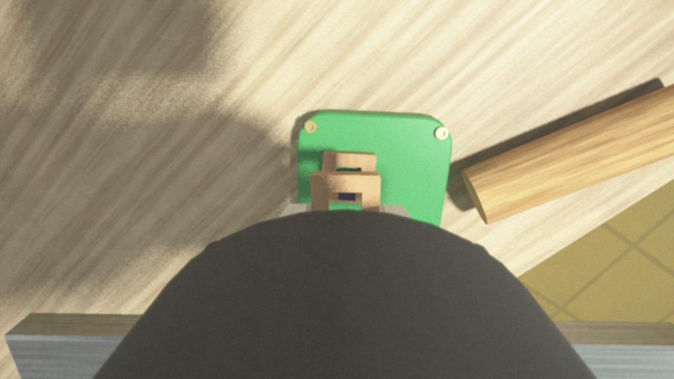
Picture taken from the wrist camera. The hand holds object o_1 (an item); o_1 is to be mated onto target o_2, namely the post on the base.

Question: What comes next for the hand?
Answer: Tilt the item's tail end 2° to the left, pivoting on its leading end. Turn it 2° clockwise, as seen from its tail end. Move the item 3.4 mm further from the camera. Then push it straight on.
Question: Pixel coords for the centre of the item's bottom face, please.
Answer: (345, 202)
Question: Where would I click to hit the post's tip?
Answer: (347, 192)
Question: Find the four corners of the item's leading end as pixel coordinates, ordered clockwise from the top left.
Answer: (311, 170), (379, 171), (377, 232), (313, 231)
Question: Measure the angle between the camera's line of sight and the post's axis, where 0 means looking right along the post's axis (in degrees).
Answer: 22°
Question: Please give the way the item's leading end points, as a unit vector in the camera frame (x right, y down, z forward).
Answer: [0.02, -0.35, 0.94]
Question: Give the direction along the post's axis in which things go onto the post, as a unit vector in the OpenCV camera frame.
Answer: [0.06, -0.37, 0.93]
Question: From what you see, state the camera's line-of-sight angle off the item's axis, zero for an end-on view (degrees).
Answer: 22°
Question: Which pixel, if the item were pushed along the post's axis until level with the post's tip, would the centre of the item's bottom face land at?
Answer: (347, 183)
